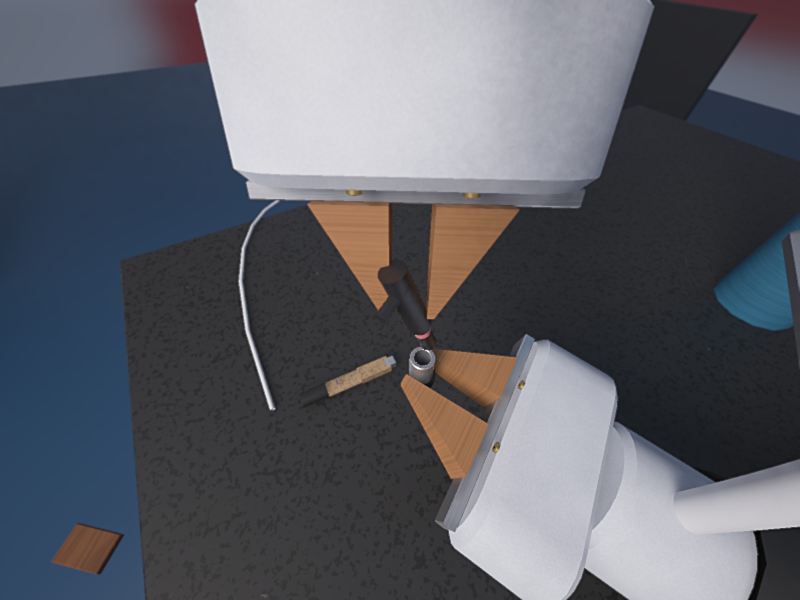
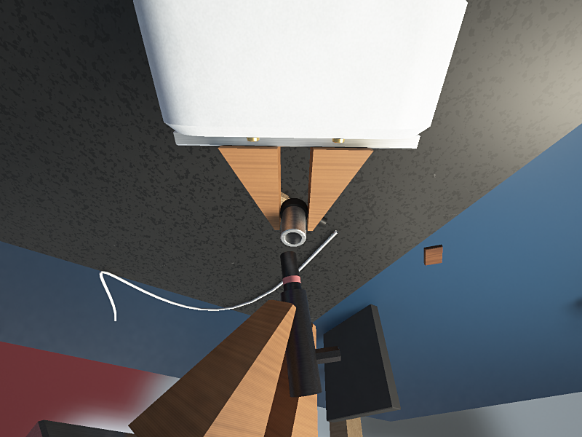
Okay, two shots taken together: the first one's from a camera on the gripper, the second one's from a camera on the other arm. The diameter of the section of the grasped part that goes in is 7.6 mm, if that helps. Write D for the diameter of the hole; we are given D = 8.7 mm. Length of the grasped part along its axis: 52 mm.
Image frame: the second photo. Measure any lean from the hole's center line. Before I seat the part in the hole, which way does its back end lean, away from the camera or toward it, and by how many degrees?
Away from the camera, by 16 degrees.
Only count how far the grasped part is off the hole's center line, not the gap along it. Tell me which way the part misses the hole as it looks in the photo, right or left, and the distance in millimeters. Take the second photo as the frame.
Left, 2.1 millimeters
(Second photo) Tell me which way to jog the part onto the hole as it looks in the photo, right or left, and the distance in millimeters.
Right, 2.1 millimeters
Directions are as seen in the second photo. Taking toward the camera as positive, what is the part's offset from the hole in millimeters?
1.3 mm
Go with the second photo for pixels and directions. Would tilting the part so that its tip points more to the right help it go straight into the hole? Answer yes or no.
yes
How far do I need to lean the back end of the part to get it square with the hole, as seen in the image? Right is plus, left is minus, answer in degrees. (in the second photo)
-9°
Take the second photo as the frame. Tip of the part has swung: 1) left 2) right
1
